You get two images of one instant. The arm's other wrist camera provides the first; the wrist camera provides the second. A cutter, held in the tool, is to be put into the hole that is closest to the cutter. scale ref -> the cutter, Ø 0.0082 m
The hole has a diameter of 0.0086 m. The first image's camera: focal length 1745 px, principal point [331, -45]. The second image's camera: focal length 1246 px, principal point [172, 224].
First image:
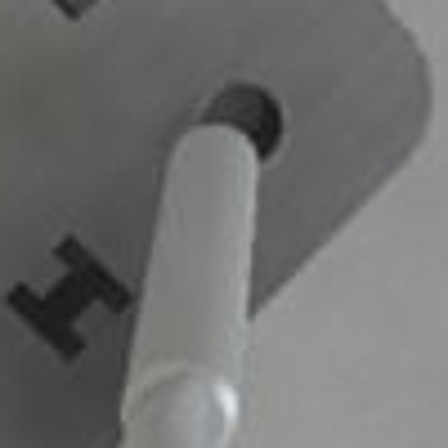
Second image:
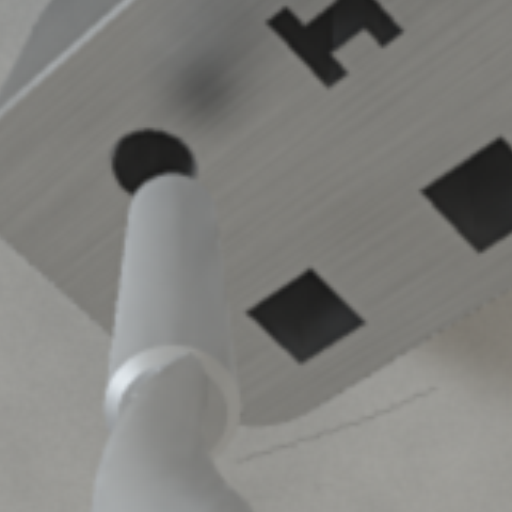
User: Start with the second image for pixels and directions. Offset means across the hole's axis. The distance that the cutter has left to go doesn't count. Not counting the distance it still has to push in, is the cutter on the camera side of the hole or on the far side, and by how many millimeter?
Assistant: On the camera side, 2.7 mm.
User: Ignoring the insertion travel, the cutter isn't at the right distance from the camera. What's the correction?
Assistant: Move it farther from the camera.
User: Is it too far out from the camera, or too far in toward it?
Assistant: Too far in toward the camera, 2.7 mm.
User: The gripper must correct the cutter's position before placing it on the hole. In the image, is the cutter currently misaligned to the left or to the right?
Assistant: To the right
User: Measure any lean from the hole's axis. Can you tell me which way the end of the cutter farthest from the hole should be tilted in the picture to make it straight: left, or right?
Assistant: Left
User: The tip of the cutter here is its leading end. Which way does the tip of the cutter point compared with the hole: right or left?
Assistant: Left
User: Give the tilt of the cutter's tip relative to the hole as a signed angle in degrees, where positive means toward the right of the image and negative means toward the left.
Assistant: -3°
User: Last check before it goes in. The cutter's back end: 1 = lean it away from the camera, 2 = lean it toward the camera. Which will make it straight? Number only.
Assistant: 1
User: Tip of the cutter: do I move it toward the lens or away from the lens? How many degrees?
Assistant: Toward the lens, 18°
